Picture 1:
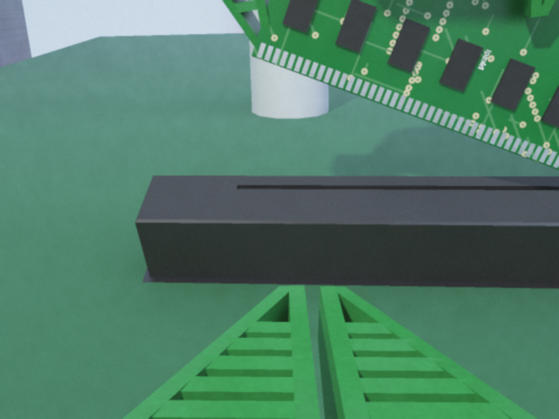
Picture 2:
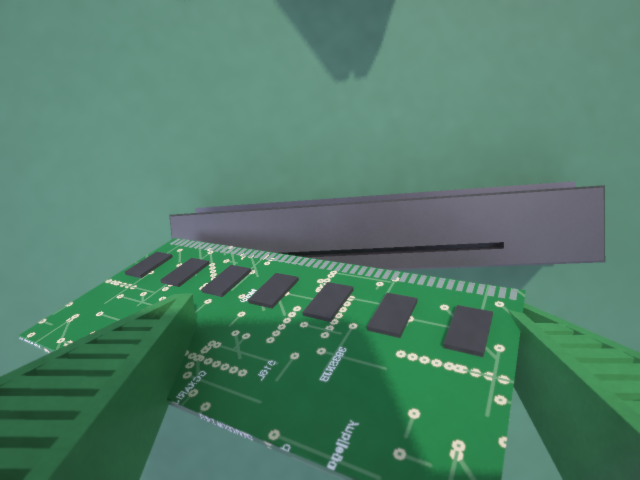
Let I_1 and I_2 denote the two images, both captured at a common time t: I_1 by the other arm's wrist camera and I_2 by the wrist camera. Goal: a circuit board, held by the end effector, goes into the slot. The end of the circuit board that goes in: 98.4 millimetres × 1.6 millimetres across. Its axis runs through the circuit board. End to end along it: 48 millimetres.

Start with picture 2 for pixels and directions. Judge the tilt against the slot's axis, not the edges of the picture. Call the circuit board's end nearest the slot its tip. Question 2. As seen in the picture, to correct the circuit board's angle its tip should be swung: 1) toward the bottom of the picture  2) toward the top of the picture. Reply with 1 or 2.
1

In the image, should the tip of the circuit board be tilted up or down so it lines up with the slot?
down

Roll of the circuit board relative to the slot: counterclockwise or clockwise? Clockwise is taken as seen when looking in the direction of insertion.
Clockwise

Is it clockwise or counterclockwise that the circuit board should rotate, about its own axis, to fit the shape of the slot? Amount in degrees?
Counterclockwise, 4°

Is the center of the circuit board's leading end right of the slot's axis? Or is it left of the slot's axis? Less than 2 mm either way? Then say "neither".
Left

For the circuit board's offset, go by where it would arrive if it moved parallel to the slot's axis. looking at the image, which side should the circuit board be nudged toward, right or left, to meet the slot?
right

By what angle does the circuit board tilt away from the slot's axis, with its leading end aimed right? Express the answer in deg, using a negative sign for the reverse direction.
+19

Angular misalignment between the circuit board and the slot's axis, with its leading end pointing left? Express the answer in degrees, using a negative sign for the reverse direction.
-19

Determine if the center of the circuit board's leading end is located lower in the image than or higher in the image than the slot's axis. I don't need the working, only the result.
Higher

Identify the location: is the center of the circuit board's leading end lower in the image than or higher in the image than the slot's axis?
Higher
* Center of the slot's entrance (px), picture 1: (407, 187)
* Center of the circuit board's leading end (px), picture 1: (430, 122)
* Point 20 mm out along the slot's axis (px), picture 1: (415, 127)
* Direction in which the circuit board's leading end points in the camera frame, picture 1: [-0.33, 0.89, 0.30]
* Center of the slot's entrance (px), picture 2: (335, 253)
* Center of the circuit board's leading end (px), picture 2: (311, 260)
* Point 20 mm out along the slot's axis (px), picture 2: (325, 263)
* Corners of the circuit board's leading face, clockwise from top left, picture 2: (180, 238), (511, 287), (510, 294), (182, 242)
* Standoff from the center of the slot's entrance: 22.5 mm
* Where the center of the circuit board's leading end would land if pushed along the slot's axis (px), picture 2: (324, 249)
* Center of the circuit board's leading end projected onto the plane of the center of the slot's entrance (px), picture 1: (419, 190)

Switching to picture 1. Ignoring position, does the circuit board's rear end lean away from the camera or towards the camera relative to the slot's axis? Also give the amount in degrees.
Away, 26°
